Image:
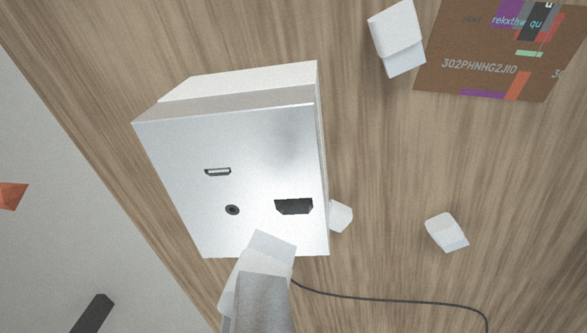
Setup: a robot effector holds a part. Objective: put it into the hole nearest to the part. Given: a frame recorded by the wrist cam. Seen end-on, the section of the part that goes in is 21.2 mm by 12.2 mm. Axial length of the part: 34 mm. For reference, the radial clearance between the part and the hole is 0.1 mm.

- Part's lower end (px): x=272, y=244
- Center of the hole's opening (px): x=294, y=206
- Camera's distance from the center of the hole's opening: 14.7 cm
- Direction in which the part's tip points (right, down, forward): [0.20, -0.47, 0.86]
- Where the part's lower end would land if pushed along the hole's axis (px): x=279, y=208
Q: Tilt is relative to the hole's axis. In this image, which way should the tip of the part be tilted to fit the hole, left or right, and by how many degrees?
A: Left, 8 degrees
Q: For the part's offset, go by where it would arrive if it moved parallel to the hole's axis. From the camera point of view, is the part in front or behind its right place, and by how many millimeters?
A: Behind, 2.7 mm
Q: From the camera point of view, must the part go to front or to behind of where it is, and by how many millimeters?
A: To front, 2.7 mm
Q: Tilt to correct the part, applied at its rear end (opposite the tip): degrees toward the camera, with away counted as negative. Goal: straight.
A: -5°
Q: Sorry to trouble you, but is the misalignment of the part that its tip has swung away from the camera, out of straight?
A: Yes
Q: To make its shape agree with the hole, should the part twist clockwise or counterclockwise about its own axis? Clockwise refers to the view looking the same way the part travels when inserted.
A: Counterclockwise
